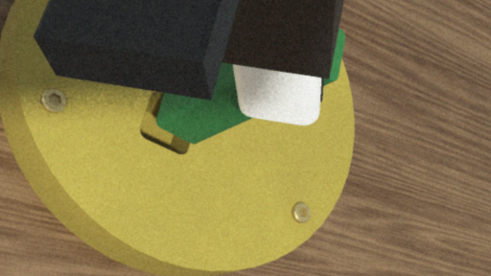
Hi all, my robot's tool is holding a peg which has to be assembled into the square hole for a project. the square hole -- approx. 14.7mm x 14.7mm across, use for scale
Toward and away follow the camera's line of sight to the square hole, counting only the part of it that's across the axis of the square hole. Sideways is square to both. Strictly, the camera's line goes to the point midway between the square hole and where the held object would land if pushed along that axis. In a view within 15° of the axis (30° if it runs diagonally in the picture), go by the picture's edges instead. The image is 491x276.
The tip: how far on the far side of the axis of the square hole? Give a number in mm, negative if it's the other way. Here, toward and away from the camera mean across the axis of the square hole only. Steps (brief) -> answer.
Tip at [182, 114], square hole at [169, 122]
Gap along the axis ≈ 7.5 mm
Pushed straight in, it lands at [169, 122]
Its miss has a component of 0.2 px towards the camera
Scale that way ≈ 3.12 px/mm
Offset = 0.2 / 3.12 = 0.1 mm
=> -0.1
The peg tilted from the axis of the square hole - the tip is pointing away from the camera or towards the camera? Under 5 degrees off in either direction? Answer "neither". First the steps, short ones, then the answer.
If it were straight, the peg would be seen about 34° from end-on
It's seen about 36° from end-on
Its tail end leans 36 - 34 = 2° away from the camera, so its tip points towards the camera
=> neither
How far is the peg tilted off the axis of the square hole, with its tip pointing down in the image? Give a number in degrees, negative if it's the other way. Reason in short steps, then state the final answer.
Tip at [182, 114]
20 mm back along its center line: [225, 91]
If it were straight, that would be at [221, 89]
The difference has a component of 4.0 px down in the image
At about 4.14 px/mm, that's 4.0 / 4.14 = 1.0 mm
Its tail end leans asin(1.0 / 20) = 3° that way, so its tip points up in the image
=> -3
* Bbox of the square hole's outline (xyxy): [138, 88, 199, 157]
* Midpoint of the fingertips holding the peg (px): [289, 66]
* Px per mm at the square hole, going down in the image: 3.7
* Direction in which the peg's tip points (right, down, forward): [-0.65, 0.24, 0.72]
